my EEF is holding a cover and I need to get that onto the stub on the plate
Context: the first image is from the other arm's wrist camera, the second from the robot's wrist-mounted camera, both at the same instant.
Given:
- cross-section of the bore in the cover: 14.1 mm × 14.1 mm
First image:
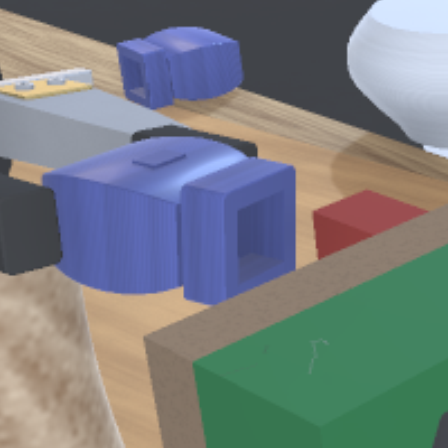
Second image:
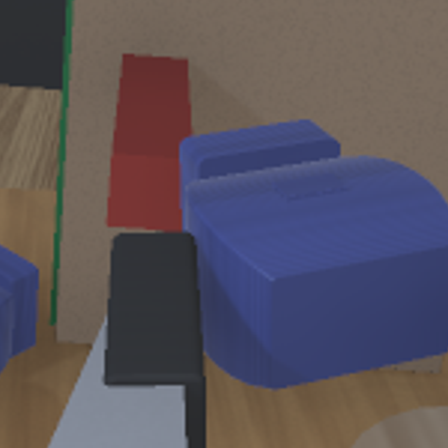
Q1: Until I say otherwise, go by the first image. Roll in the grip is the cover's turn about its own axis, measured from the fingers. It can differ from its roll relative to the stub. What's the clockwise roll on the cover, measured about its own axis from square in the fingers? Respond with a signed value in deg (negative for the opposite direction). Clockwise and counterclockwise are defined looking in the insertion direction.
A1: -0.6
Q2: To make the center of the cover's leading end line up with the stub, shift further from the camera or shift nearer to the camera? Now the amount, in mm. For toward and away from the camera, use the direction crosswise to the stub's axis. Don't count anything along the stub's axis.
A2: further, 14.2 mm
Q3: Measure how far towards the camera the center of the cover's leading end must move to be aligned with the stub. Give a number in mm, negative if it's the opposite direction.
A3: -14.2
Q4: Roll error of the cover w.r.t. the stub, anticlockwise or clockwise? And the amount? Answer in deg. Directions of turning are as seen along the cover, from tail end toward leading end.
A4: anticlockwise, 6.8°
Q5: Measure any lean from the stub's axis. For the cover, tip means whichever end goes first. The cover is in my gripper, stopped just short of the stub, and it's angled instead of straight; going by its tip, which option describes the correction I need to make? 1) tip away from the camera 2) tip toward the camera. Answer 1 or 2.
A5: 2
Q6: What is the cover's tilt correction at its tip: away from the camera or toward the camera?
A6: The tip needs 15.9° toward the camera.
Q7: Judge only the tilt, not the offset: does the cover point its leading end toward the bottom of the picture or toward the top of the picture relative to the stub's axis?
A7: up
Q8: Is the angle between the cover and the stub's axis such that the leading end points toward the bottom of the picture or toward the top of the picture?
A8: up
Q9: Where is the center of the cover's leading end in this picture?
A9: [261, 236]
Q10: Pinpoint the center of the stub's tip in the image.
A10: [343, 232]
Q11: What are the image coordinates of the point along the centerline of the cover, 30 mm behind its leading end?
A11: [126, 205]
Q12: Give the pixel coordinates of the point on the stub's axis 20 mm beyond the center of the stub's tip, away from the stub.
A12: [275, 206]
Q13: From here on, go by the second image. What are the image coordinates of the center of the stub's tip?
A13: [149, 193]
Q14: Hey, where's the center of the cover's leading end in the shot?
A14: [248, 192]
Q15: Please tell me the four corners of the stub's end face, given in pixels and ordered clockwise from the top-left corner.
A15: [111, 153], [193, 159], [186, 232], [106, 226]
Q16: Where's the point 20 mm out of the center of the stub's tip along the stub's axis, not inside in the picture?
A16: [147, 256]
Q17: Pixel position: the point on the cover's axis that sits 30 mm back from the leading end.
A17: [335, 286]
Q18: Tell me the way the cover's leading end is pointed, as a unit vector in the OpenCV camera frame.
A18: [-0.26, -0.34, 0.90]
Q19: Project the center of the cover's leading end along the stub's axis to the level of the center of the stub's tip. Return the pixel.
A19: [246, 181]
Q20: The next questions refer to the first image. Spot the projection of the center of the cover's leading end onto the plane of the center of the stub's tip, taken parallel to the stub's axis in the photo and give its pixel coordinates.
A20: [275, 242]
